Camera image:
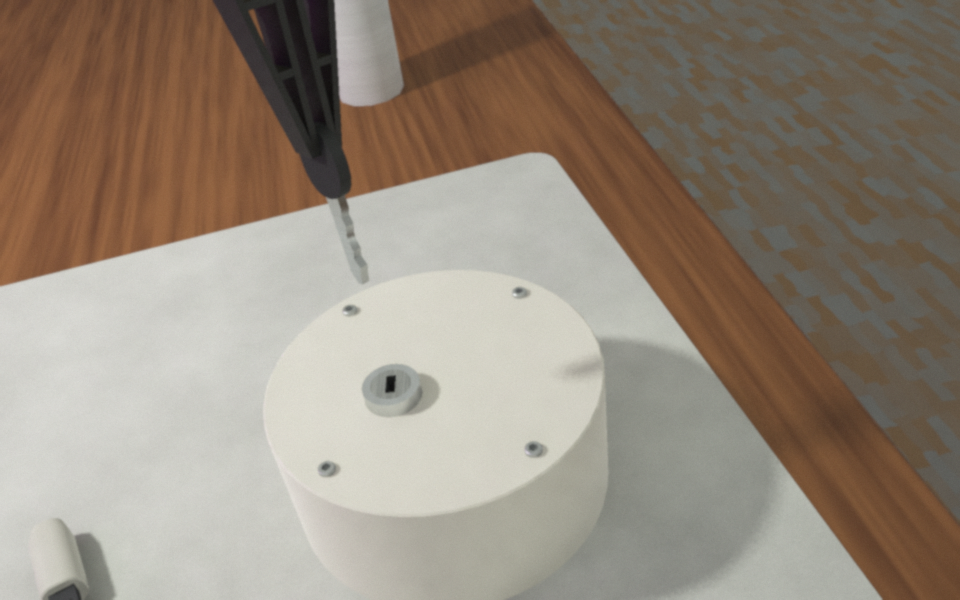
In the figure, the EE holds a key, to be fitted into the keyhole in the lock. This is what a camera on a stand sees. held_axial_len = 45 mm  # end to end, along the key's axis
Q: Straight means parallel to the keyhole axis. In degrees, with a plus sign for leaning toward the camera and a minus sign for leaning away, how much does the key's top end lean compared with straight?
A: -15°
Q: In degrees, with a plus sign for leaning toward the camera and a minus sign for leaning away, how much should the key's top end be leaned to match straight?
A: +15°
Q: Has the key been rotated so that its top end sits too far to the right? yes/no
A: no
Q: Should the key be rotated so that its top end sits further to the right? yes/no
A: yes
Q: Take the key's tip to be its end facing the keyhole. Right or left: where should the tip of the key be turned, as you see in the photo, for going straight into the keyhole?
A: left
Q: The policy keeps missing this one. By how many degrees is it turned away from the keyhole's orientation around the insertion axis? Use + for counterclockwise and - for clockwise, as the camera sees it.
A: 39°
